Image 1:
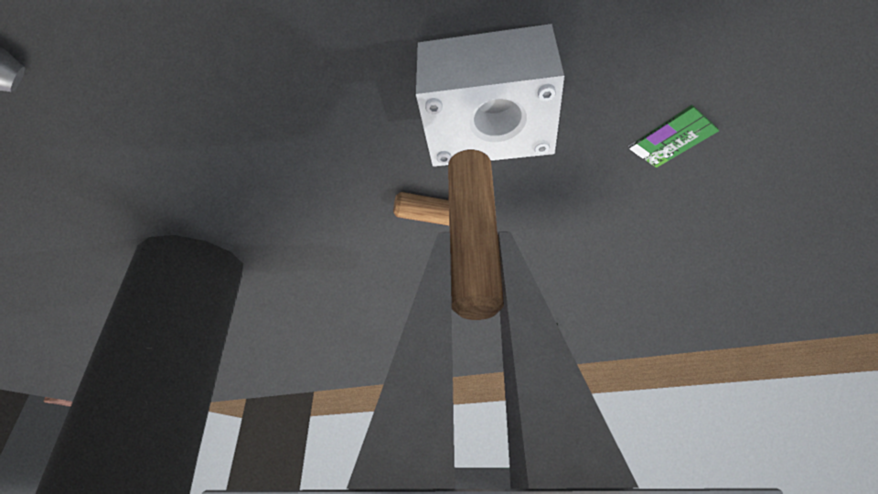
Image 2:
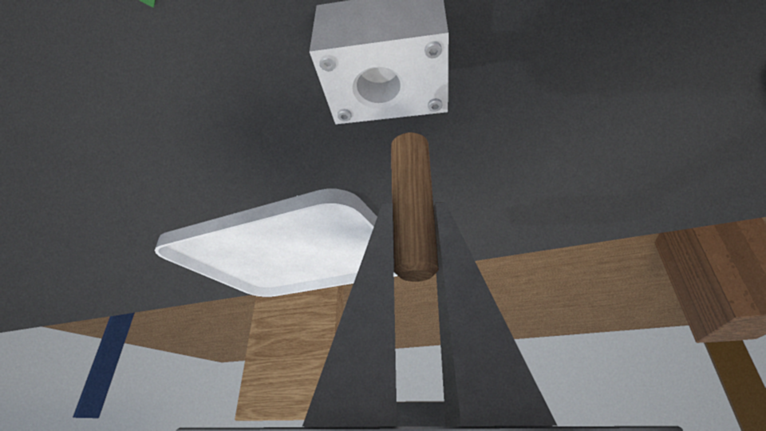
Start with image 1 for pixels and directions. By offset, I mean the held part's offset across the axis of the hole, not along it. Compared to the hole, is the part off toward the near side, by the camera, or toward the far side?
Toward the near side, 7 mm.
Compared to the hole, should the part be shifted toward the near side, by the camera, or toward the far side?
Toward the far side, 7 mm.
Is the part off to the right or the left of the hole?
It's off to the left.
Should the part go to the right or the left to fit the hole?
It should go to the right.
